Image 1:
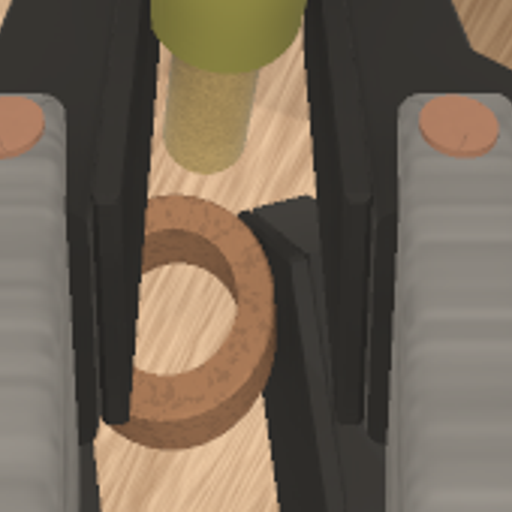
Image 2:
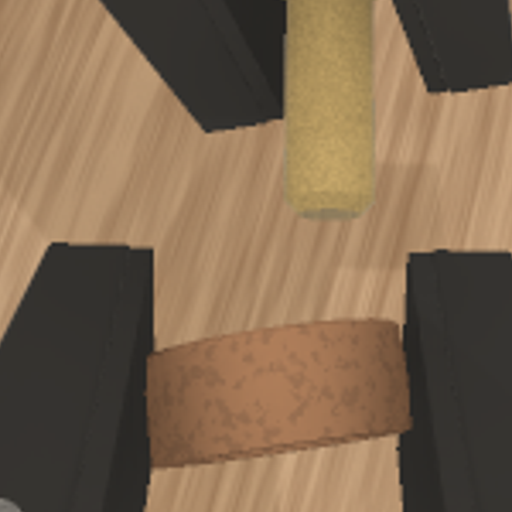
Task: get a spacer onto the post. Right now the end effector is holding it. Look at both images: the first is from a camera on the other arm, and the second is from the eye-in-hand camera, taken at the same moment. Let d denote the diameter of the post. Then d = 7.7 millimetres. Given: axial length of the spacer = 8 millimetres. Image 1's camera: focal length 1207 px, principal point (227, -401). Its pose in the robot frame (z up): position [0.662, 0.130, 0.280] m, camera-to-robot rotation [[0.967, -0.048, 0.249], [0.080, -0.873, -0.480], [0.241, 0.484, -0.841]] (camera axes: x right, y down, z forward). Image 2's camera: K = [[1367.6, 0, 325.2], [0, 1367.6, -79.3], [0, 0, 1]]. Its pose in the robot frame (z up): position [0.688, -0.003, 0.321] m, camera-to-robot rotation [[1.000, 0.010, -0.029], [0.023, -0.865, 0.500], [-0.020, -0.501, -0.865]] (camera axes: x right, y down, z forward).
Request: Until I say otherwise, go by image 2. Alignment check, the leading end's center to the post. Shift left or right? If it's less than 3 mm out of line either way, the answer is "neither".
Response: right

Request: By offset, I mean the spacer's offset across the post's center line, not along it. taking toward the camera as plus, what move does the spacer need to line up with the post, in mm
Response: -8.2 mm

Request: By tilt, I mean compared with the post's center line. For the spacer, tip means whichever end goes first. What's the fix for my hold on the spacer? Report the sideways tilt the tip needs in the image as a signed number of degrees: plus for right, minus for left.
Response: 8.2°

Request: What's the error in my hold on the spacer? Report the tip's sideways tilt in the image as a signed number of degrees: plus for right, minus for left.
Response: -8.2°
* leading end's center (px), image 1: (169, 298)
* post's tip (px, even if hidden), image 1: (203, 140)
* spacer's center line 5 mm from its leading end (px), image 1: (173, 321)
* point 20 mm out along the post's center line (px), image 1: (187, 245)
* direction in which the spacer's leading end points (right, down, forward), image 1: [-0.05, -0.78, -0.62]
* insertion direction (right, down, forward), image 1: [0.09, -0.80, -0.59]
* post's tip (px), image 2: (329, 214)
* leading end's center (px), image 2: (271, 341)
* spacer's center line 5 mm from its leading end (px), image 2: (280, 412)
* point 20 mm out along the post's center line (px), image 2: (329, 474)
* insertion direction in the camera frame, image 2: [0.00, -0.92, 0.39]
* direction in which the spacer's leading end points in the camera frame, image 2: [-0.14, -0.91, 0.38]
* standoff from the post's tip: 10.9 mm
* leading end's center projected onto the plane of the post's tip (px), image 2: (274, 194)
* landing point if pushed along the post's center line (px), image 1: (177, 240)

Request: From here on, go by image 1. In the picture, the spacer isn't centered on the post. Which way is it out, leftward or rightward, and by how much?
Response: Leftward, 1.0 mm

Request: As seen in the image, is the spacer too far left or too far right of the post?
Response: Too far left
